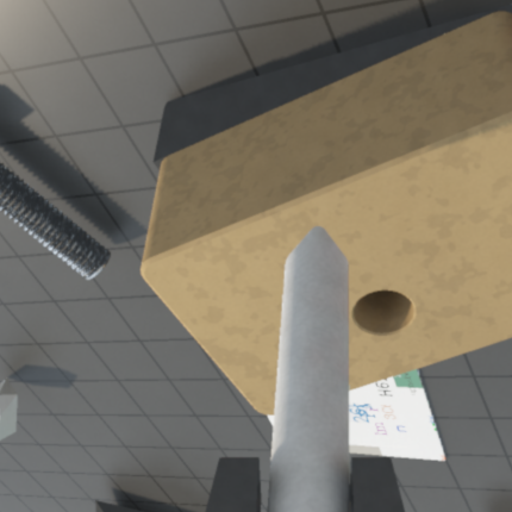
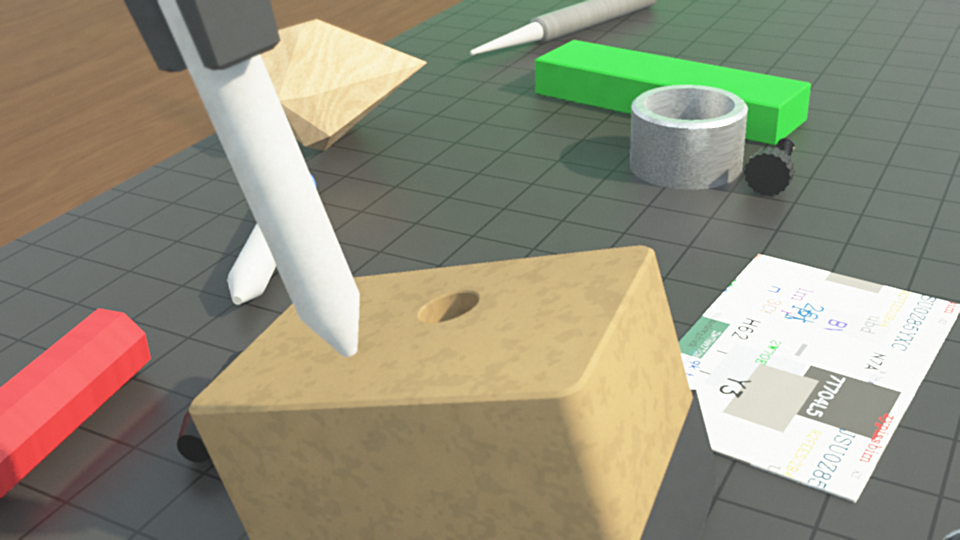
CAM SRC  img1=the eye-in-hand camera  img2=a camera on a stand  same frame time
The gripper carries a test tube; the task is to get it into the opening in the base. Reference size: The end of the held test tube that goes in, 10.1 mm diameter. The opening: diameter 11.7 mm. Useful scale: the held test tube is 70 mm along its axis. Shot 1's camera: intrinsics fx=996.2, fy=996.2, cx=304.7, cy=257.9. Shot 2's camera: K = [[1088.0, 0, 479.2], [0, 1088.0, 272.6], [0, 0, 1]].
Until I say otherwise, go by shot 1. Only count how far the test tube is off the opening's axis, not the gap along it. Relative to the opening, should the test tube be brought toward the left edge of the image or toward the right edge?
It should be brought toward the right edge.

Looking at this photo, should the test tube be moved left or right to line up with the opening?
It should be moved right.

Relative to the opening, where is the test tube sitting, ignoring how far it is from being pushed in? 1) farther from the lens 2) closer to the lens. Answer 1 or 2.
2

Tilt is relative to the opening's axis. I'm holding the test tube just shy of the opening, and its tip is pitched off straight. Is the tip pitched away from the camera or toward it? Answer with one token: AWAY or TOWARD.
AWAY

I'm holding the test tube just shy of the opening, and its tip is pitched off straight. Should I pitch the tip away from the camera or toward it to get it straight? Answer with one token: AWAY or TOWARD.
TOWARD

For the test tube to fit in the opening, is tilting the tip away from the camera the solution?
No
